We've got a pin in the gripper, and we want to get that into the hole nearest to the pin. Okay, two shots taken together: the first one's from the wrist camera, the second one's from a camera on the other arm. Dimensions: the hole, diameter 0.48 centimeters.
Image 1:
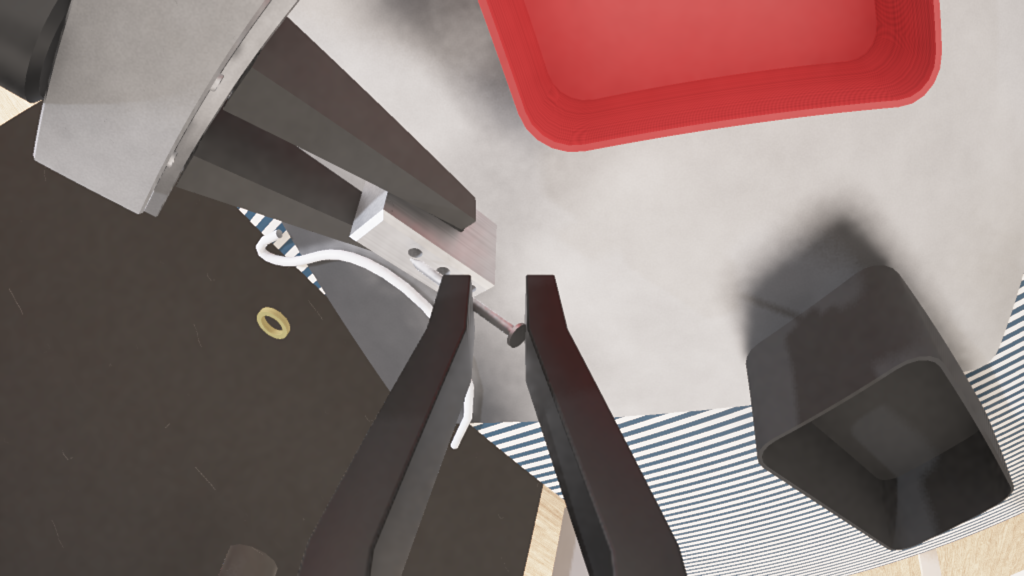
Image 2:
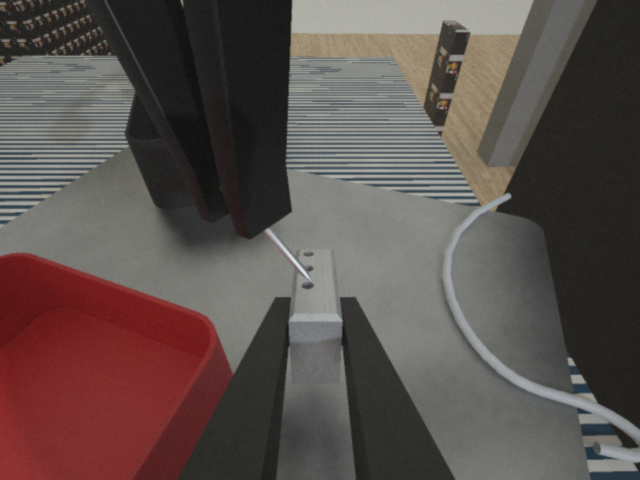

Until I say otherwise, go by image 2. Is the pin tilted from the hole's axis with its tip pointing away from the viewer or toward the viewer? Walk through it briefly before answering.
If it were straight, the pin would be seen about 57° from end-on
It's seen about 85° from end-on
Its back end leans 85 - 57 = 28° away from the viewer, so its tip points toward the viewer
So: Toward
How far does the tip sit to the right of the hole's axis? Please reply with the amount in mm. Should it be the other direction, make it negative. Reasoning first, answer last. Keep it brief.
Tip at (312, 281), hole at (307, 285)
Gap along the axis ≈ 1.7 mm
Pushed straight in, it lands at (312, 285)
Its miss has a component of 4.4 px to the right
Scale that way ≈ 2.64 px/mm
Offset = 4.4 / 2.64 = 1.7 mm
So: 1.7
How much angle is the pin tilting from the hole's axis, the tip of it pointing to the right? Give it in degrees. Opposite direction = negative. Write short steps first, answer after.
Tip at (312, 281)
20 mm back along its center line: (277, 241)
If it were straight, that would be at (311, 233)
The difference has a component of 35.3 px to the left
At about 2.76 px/mm, that's 35.3 / 2.76 = 12.8 mm
Its back end leans asin(12.8 / 20) = 40° that way, so its tip points to the right
So: 40
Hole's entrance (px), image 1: (415, 253)
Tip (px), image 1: (410, 258)
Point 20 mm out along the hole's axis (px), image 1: (407, 304)
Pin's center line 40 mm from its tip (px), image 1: (496, 319)
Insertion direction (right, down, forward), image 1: [0.01, -0.80, 0.60]
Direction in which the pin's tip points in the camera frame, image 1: [-0.70, -0.45, 0.55]
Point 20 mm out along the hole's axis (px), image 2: (307, 238)
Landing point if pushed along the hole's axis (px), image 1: (411, 254)
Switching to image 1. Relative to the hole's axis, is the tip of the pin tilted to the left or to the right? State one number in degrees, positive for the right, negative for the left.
-40
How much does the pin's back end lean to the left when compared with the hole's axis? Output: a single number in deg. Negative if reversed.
-40
